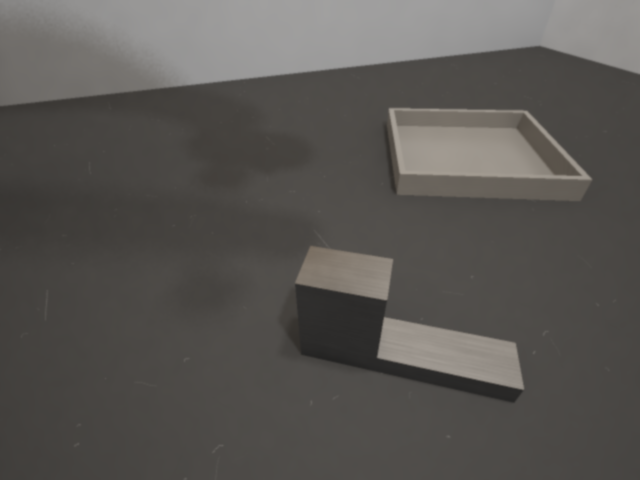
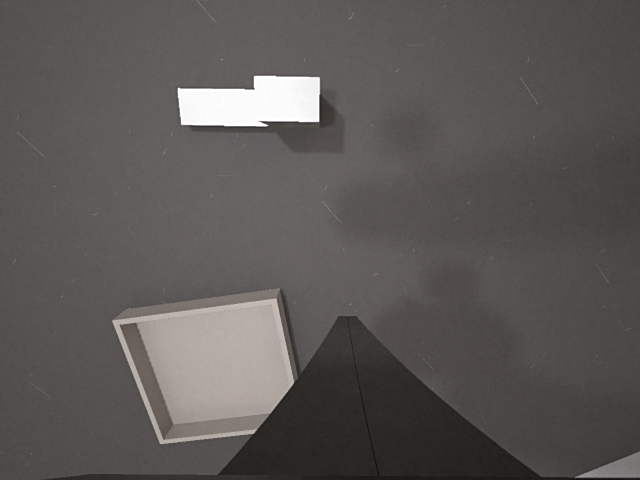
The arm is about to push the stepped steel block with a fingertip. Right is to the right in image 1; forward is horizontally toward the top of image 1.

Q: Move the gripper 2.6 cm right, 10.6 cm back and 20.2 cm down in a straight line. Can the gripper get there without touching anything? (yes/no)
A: no
